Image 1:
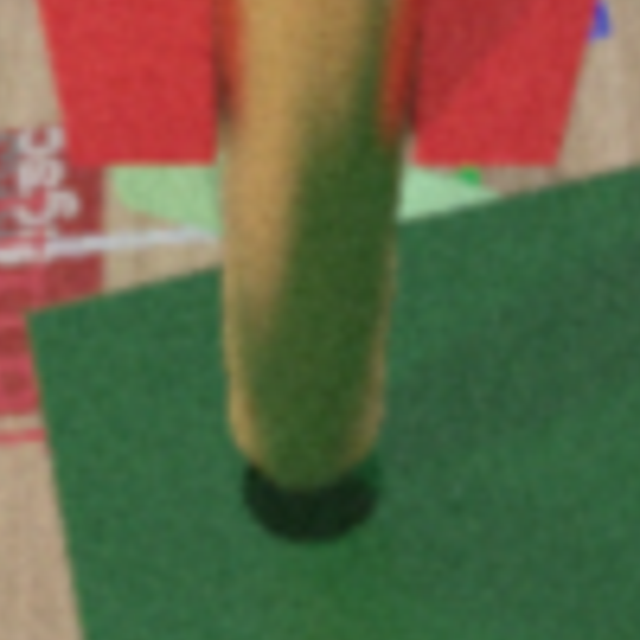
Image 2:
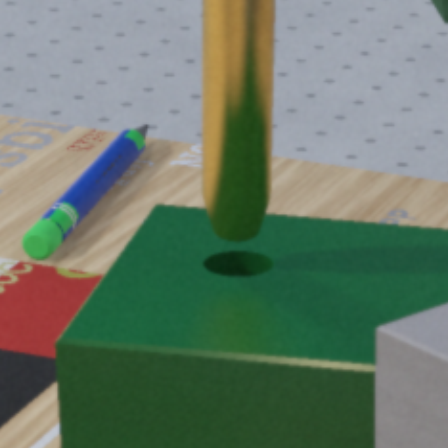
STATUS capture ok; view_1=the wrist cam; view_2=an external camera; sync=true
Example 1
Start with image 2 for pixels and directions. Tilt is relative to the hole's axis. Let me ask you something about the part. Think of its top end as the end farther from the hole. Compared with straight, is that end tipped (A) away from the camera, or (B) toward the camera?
B

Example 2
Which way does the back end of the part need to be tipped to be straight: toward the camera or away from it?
The back end needs to be tipped away from the camera.

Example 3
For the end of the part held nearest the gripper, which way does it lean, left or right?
right
